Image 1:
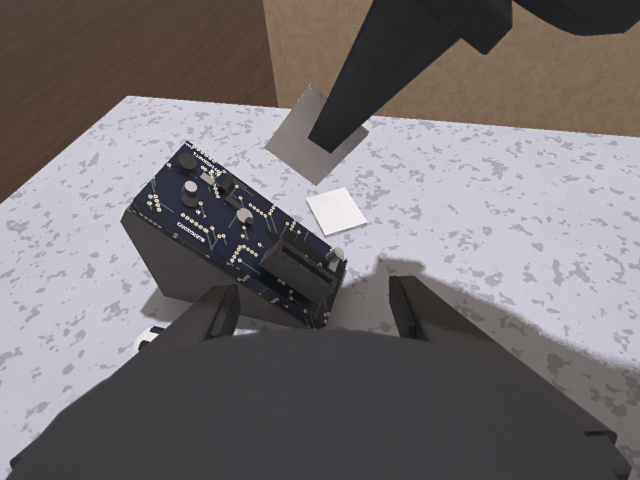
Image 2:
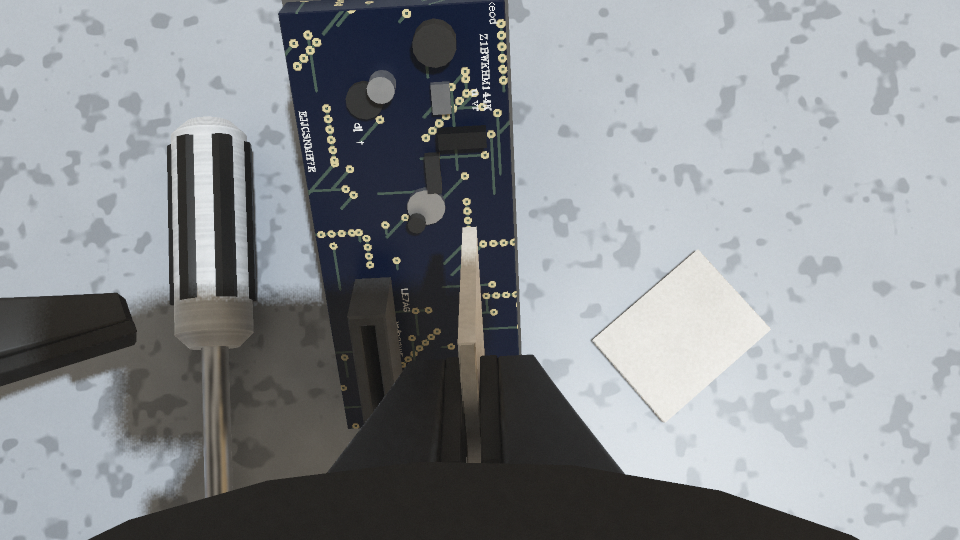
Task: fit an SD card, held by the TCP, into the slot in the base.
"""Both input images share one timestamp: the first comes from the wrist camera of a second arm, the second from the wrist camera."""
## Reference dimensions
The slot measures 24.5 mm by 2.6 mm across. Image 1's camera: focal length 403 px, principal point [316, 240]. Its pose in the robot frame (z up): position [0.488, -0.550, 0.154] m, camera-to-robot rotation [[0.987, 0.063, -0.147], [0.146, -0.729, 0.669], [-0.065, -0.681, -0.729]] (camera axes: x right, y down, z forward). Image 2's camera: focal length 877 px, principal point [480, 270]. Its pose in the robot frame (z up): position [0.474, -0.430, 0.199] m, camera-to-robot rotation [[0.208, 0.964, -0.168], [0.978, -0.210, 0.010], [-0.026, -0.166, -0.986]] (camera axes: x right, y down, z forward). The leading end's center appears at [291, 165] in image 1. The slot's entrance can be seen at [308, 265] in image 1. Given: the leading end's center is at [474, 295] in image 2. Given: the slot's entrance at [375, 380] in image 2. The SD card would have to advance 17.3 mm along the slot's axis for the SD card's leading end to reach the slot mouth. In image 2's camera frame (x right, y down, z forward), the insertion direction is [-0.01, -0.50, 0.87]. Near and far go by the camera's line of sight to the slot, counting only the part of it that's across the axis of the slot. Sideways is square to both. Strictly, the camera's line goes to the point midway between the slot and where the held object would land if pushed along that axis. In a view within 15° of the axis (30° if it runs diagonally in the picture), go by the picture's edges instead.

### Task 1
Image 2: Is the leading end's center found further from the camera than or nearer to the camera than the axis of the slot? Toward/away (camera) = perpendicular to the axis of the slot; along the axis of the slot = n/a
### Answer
nearer
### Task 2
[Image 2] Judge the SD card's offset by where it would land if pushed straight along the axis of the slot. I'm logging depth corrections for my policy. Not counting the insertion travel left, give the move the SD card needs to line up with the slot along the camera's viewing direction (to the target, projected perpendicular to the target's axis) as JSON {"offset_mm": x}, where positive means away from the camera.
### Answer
{"offset_mm": 31.1}
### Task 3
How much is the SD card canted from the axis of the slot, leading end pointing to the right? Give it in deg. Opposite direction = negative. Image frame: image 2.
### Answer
1
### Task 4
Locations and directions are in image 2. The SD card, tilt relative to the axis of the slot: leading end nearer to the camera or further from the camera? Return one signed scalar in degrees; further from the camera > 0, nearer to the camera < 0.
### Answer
2
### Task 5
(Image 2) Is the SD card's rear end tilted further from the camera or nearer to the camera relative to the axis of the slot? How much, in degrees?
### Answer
2° nearer
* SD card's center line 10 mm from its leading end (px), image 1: [304, 150]
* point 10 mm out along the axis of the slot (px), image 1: [322, 255]
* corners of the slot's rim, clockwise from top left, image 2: [360, 327], [374, 326], [388, 430], [375, 430]
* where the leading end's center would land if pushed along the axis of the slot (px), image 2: [473, 243]
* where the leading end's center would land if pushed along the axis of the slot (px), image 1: [269, 189]
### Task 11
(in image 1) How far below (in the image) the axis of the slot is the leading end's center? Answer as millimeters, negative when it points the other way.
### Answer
-33.0
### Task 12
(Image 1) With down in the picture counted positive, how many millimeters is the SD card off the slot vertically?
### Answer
-33.0 mm
